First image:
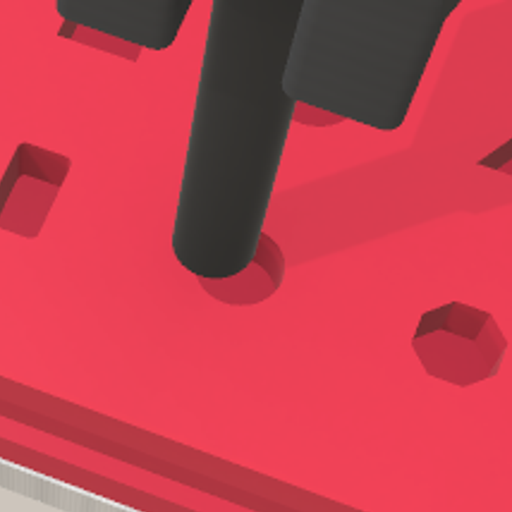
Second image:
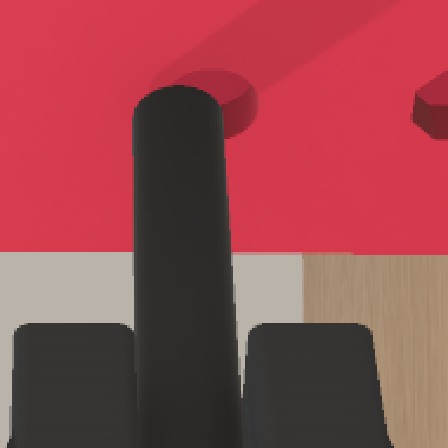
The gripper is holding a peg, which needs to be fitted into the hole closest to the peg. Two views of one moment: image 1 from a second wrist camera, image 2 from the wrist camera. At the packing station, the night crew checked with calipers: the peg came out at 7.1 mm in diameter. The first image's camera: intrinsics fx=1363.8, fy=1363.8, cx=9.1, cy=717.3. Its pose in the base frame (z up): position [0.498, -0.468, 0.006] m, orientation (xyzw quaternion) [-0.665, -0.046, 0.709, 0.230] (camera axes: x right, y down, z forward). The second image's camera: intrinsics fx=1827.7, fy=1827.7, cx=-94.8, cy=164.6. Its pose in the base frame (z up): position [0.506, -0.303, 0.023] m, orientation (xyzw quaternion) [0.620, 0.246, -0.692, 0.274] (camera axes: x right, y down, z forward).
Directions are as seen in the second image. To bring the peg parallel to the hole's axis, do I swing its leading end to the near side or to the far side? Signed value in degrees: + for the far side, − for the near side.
-1
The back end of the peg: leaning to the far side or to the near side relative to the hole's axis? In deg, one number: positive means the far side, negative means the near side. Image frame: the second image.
-1
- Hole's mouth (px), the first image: (239, 265)
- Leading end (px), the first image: (213, 244)
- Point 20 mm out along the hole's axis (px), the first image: (283, 99)
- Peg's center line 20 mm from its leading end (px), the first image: (252, 68)
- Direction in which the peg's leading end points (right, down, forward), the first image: [0.01, 0.28, 0.96]
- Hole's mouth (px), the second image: (209, 106)
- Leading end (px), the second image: (177, 116)
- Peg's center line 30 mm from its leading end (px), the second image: (188, 413)
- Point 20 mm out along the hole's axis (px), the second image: (221, 292)
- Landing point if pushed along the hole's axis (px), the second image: (177, 105)
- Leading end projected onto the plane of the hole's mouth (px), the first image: (211, 254)
